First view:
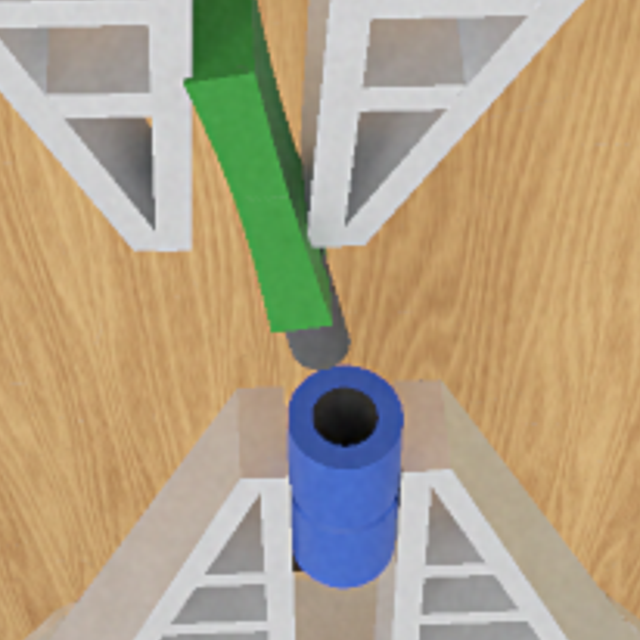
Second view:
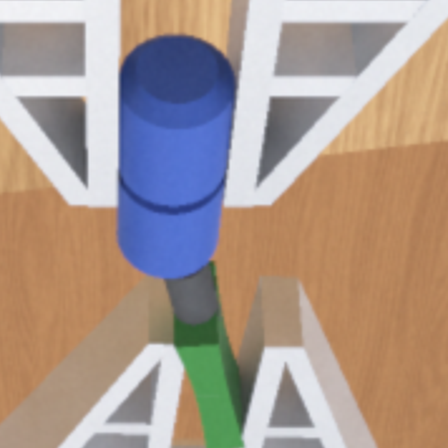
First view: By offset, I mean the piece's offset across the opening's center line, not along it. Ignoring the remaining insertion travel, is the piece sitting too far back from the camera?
Yes.
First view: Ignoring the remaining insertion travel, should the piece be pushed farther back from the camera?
No.
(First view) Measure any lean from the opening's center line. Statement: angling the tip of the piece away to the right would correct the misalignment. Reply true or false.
false
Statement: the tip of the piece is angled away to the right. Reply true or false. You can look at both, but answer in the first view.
true
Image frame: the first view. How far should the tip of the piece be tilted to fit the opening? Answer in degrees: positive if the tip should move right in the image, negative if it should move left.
-9°
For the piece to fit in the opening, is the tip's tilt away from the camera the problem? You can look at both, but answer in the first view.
No
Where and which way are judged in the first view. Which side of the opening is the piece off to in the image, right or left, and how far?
Left, 2.1 mm
